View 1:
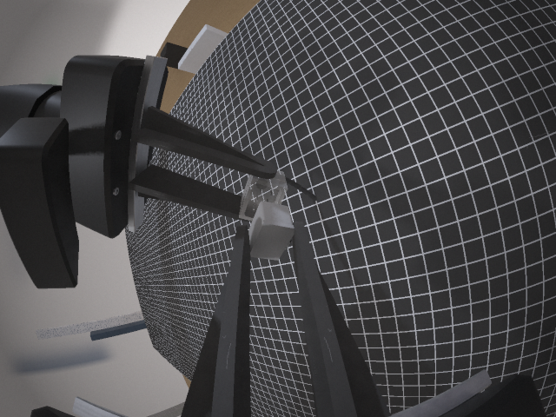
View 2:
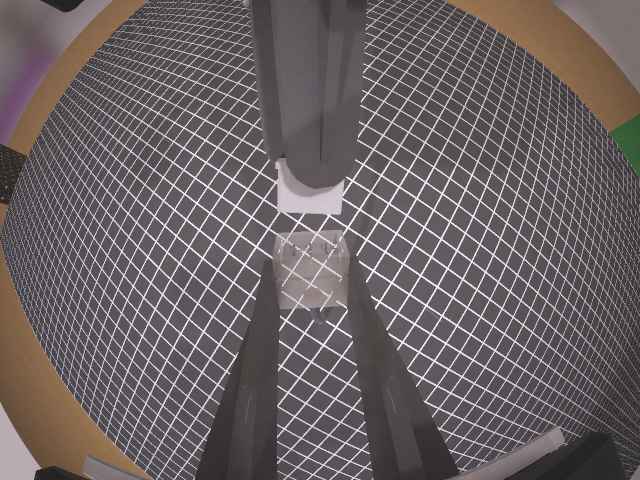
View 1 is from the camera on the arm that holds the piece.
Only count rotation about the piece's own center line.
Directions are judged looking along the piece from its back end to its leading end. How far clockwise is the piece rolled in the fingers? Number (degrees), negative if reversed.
22
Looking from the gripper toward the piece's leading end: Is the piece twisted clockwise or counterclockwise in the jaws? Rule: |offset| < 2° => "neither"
clockwise
